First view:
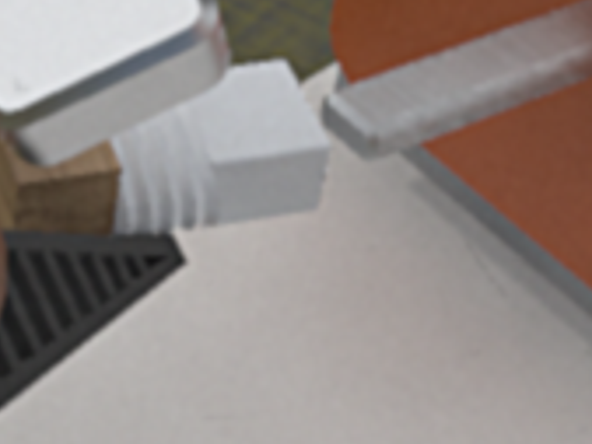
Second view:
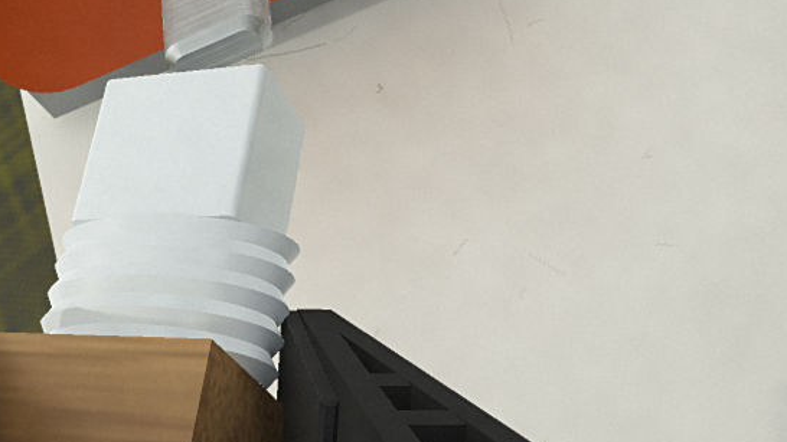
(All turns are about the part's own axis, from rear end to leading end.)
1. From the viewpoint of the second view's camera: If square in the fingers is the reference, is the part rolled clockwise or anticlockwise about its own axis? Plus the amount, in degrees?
anticlockwise, 29 degrees
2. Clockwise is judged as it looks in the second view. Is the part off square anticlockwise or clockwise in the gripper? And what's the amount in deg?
anticlockwise, 29 degrees
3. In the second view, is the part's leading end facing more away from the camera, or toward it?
away
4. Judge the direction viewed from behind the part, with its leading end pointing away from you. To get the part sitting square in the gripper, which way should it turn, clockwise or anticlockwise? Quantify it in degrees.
clockwise, 29 degrees
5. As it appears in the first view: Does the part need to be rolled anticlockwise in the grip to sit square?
no
